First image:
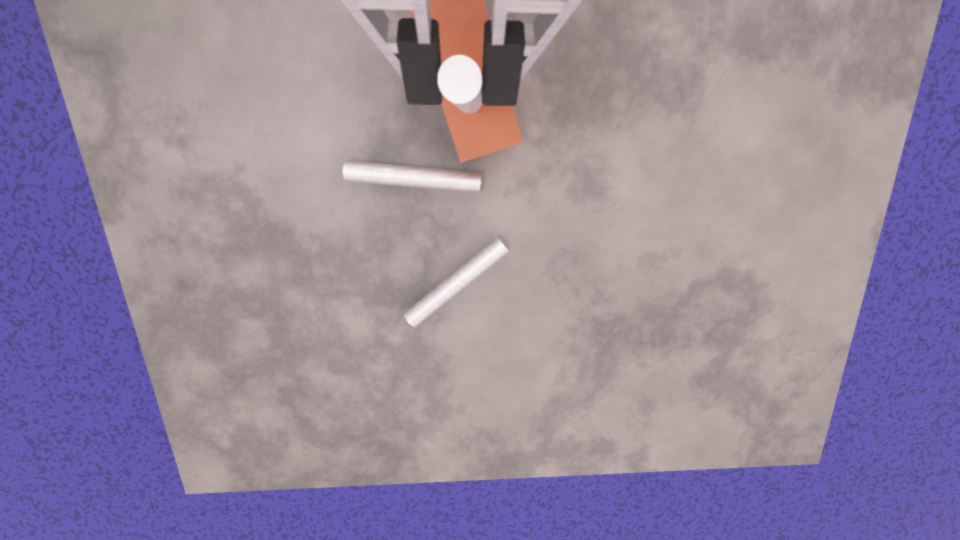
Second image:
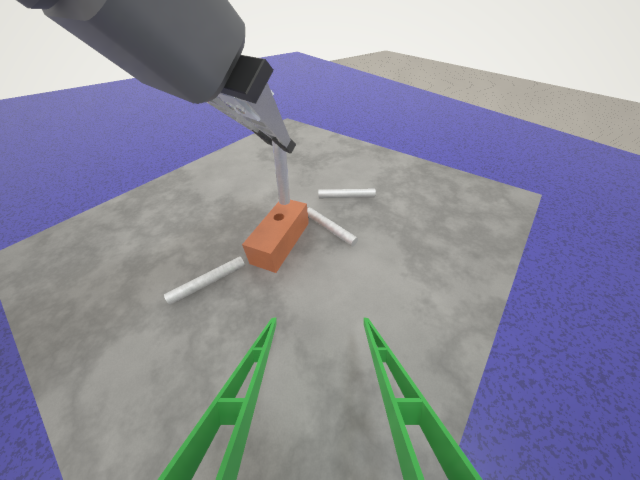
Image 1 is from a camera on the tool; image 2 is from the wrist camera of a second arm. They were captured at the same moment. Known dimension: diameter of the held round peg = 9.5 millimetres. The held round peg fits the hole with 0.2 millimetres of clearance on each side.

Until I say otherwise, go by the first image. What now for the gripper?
Swing the held round peg's rear end 2 deg right and 3 deg up in the image, pivoting on its bottom. Move the held round peg 2.9 mm right and 7.0 mm up in the image. Then slide it straight in.
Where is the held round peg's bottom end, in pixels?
(469, 99)
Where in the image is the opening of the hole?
(476, 84)
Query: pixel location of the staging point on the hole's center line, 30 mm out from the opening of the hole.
(478, 70)
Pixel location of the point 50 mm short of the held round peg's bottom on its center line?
(462, 85)
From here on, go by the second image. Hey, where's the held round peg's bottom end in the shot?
(284, 201)
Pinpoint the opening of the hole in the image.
(278, 217)
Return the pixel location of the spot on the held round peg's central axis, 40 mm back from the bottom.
(280, 157)
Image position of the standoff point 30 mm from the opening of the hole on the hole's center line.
(273, 188)
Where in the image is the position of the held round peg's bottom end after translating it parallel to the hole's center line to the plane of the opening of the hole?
(286, 214)
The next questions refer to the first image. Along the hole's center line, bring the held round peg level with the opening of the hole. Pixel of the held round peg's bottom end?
(469, 103)
